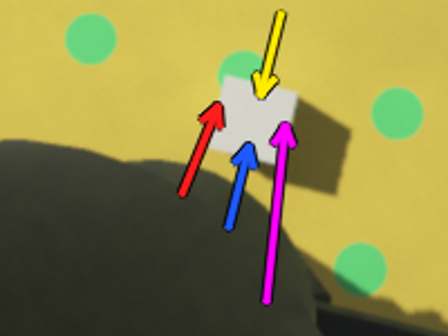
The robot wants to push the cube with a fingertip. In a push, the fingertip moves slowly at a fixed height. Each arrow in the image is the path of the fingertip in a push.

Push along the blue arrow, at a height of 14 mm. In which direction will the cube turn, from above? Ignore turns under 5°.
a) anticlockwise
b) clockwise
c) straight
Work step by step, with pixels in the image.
The push goes from [228, 227] to [248, 146].
In the image, it goes mostly up.
The center of mass is at [255, 120].
The push's line passes through the center of mass.
Pushing up, through the center of mass, slides it with almost no turn.
Answer: c
